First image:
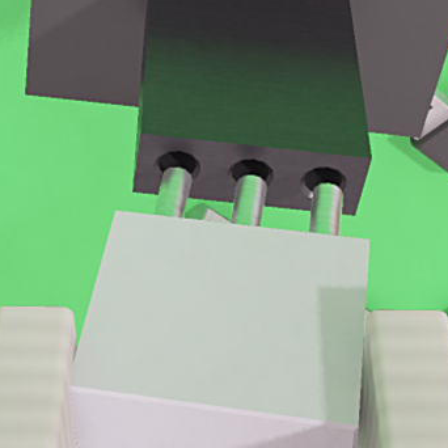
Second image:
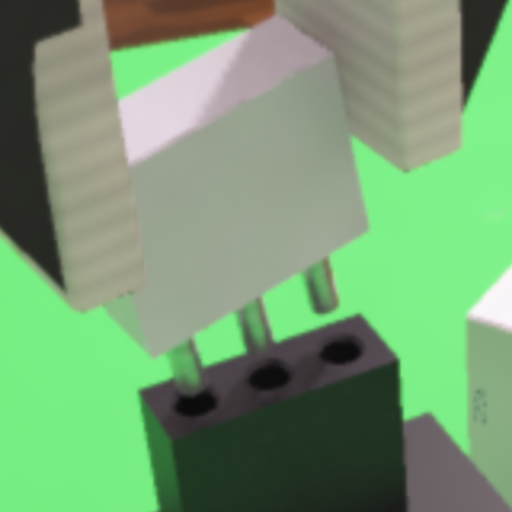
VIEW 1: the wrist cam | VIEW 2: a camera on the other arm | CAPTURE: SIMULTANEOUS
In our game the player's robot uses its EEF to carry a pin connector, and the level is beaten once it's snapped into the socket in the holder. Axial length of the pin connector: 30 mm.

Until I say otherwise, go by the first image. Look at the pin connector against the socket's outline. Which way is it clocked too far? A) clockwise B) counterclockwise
B
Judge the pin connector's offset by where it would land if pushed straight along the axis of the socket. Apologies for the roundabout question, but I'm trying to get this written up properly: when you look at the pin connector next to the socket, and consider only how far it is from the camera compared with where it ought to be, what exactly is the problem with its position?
It's too close to the camera
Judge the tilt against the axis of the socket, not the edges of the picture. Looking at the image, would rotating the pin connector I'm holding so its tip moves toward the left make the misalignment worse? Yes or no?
No
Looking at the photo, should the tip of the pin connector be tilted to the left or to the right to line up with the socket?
To the left.
